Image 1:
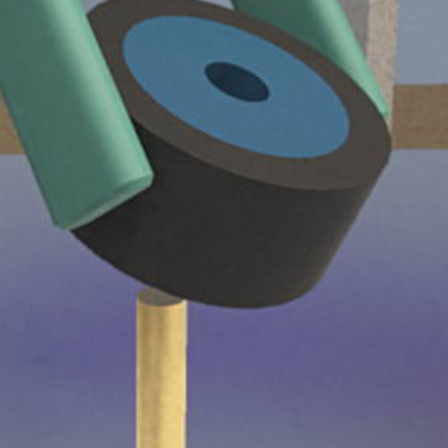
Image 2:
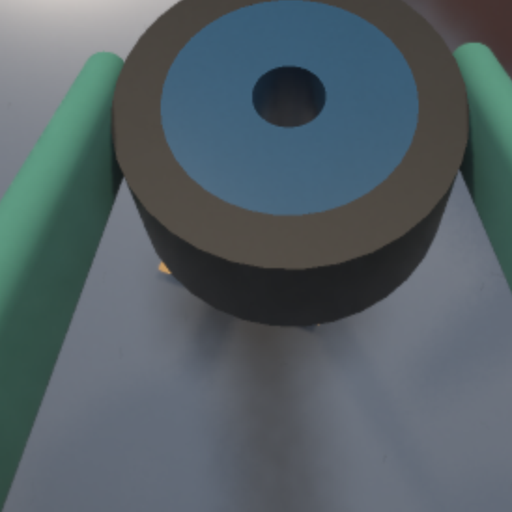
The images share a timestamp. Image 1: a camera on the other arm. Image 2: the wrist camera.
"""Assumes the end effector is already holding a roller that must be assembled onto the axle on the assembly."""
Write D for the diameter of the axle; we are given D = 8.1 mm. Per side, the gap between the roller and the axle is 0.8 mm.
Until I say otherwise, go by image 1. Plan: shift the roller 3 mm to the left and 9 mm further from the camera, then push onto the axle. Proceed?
No. Swing the roller's rear end 20 degrees to the left and 17 degrees further from the camera, pivoting on its leading end. Then make that move, and push it straight on.
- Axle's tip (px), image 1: [161, 296]
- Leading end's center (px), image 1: [182, 199]
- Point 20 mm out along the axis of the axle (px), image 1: [162, 178]
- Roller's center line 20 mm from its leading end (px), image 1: [233, 90]
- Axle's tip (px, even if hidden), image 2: [262, 227]
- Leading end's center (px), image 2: [290, 173]
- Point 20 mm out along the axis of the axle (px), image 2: [261, 232]
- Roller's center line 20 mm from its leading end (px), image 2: [289, 102]
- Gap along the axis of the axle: 20 mm
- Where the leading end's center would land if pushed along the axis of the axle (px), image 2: [287, 177]
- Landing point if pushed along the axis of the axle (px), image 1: [181, 321]
